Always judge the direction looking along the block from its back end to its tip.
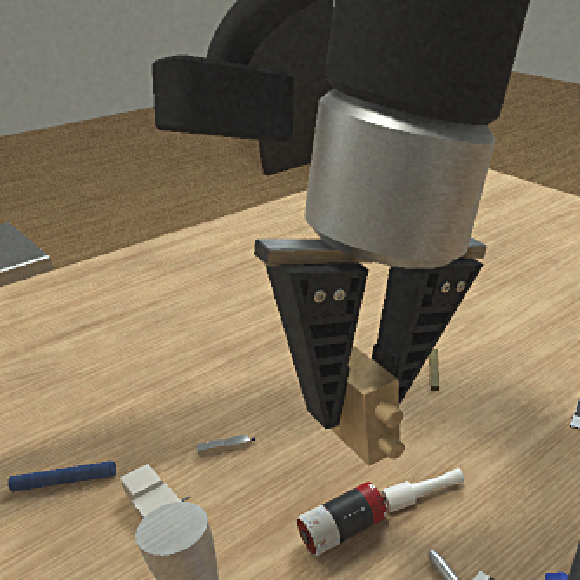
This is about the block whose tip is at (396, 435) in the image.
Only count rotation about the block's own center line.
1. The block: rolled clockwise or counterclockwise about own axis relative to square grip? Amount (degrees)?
14° clockwise

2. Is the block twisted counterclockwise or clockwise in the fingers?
clockwise
